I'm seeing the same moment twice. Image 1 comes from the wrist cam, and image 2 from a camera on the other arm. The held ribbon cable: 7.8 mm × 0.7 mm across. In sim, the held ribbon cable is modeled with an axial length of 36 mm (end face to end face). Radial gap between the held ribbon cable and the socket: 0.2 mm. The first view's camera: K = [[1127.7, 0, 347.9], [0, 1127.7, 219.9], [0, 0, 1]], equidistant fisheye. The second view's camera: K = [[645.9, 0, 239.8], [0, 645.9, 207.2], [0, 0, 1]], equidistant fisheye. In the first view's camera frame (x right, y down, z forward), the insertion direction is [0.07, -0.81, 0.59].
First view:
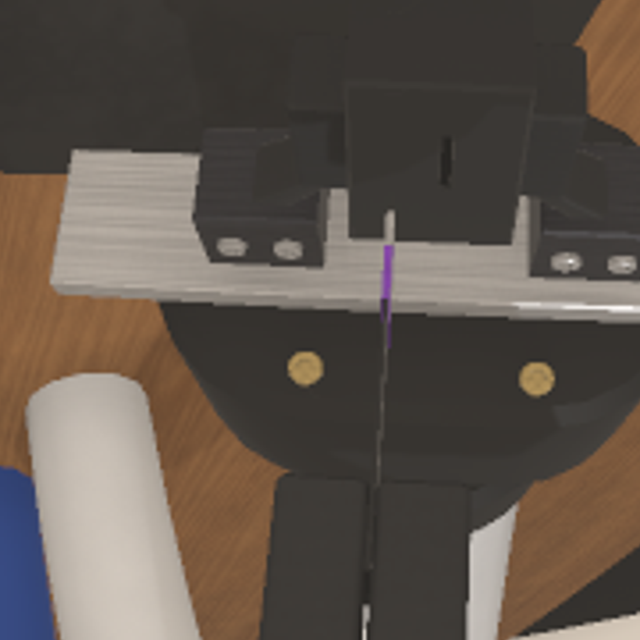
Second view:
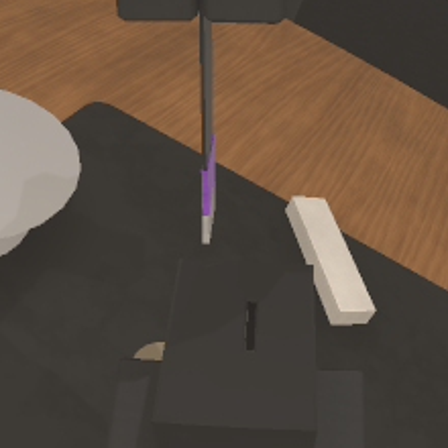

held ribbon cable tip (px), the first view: (390, 237)
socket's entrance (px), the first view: (446, 163)
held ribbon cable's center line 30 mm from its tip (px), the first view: (371, 526)
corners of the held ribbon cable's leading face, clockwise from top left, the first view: (386, 211), (394, 211), (393, 263), (386, 262)
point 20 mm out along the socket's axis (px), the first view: (442, 326)
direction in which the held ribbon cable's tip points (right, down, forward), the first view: [0.07, -0.76, 0.64]
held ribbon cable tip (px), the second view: (209, 222)
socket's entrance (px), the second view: (250, 324)
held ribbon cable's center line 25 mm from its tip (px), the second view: (206, 23)
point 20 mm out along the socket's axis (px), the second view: (253, 204)
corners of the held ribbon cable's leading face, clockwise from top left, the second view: (209, 203), (215, 203), (209, 243), (203, 243)
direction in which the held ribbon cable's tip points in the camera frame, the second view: [-0.01, 0.80, 0.59]
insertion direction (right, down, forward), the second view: [-0.01, 0.76, 0.65]
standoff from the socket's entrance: 13 mm
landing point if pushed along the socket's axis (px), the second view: (211, 296)
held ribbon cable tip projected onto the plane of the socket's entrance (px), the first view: (396, 133)

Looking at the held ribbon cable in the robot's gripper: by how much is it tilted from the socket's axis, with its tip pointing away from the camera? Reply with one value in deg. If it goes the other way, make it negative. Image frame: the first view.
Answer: 4

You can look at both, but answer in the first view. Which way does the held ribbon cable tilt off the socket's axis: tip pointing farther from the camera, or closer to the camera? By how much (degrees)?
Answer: farther, 4 degrees

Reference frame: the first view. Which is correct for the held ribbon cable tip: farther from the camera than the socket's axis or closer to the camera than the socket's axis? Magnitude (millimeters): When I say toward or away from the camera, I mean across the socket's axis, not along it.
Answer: closer, 5 mm

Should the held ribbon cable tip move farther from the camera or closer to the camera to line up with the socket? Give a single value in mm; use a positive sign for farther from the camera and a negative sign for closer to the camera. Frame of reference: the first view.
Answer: 5

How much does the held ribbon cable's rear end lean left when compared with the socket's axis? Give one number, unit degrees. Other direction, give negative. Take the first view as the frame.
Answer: 0

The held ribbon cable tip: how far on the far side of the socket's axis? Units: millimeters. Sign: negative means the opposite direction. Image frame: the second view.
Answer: 5

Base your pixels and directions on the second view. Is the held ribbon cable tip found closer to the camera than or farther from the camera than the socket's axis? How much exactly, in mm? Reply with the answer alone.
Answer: farther, 5 mm
